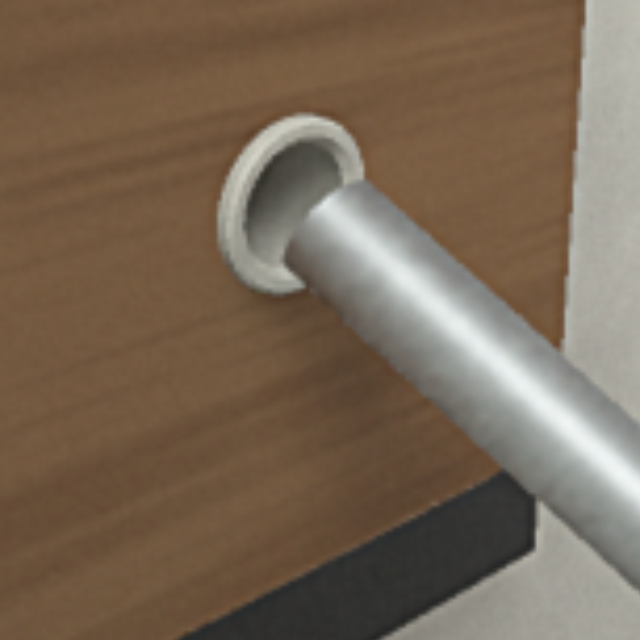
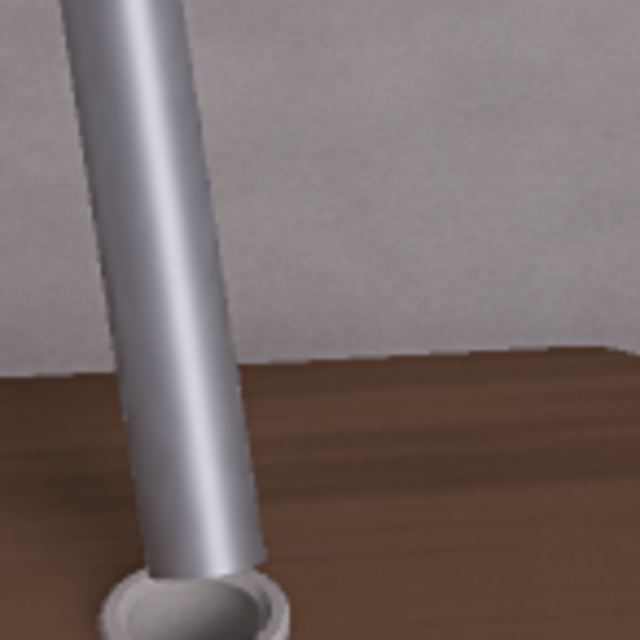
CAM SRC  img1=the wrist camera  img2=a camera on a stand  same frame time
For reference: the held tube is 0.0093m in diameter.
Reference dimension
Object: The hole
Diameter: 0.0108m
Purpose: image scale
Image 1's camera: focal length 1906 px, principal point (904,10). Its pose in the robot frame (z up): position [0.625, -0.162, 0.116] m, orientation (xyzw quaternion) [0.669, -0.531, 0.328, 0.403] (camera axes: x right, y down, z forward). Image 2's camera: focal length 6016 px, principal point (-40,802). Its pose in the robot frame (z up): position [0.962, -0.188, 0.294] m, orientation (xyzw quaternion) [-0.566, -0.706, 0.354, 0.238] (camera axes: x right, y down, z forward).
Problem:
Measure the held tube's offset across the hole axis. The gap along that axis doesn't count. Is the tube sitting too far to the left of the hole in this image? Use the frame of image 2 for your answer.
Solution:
No
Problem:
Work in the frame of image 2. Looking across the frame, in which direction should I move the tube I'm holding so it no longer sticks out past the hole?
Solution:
To the left.
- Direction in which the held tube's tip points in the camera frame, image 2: [0.16, 0.97, 0.20]
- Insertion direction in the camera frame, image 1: [-0.87, -0.19, 0.46]
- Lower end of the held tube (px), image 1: (328,225)
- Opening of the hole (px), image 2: (193,612)
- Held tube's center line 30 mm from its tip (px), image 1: (596,468)
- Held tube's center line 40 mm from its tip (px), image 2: (129,60)
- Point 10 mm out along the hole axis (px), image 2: (188,511)
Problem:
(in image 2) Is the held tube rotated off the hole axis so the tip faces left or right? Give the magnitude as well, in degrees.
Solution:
Right, 6 degrees
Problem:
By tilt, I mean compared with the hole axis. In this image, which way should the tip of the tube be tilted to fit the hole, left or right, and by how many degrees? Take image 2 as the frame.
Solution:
Left, 6 degrees
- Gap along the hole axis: 4.3 mm
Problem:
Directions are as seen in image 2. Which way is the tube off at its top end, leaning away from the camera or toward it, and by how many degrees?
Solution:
Away from the camera, 28°
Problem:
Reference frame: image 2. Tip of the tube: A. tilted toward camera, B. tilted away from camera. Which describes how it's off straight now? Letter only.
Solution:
A
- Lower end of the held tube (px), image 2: (206,567)
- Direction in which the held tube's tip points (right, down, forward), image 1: [-0.76, -0.61, 0.22]
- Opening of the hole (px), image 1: (301,207)
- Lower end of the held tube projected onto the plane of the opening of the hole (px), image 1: (290,212)
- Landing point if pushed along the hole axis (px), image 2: (208,610)
